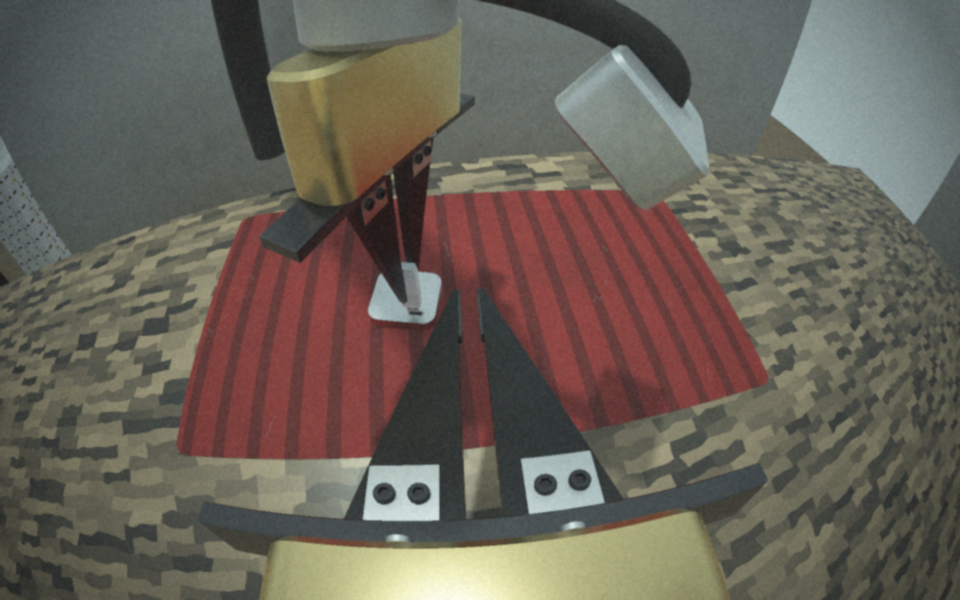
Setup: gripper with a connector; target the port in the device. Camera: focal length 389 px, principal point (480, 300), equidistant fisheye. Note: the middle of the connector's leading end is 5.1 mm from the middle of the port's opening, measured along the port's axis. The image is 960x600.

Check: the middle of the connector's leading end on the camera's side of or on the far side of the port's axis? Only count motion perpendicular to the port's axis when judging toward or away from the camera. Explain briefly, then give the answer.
Tip at (413, 310), port at (415, 313)
Gap along the axis ≈ 5.1 mm
Pushed straight in, it lands at (413, 315)
Its miss has a component of 1.7 px towards the camera
Scale that way ≈ 1.25 px/mm
Offset = 1.7 / 1.25 = 1.4 mm
So: Camera's side

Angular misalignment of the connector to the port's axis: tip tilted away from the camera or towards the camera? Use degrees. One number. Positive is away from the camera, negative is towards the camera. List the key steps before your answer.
If it were straight, the connector would be seen about 38° from end-on
It's seen about 36° from end-on
Its back end leans 38 - 36 = 2° towards the camera, so its tip points away from the camera
So: 2

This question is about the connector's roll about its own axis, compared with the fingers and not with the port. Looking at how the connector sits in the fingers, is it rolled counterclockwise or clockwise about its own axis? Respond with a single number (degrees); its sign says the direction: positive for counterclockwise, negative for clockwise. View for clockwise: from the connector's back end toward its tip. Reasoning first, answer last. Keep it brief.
Across its tip, its midline runs from (406, 309) to (419, 310)
Square in the fingers, that would run from (407, 308) to (418, 312)
So it's rolled about 22° counterclockwise
So: 22

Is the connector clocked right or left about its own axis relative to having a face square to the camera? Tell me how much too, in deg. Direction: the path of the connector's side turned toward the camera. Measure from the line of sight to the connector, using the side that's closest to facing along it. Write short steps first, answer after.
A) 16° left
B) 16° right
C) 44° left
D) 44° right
Across its tip, its midline runs from (406, 309) to (419, 310)
Square to the camera, that would run from (406, 311) to (419, 309)
So it's rolled about 16° left
So: A

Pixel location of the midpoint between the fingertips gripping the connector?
(408, 294)

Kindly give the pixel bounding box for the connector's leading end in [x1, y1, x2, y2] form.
[406, 308, 419, 312]

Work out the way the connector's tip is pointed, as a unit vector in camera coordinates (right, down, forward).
[-0.04, 0.61, 0.79]

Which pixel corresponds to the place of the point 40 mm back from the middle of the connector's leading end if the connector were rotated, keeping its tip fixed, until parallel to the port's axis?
(406, 266)
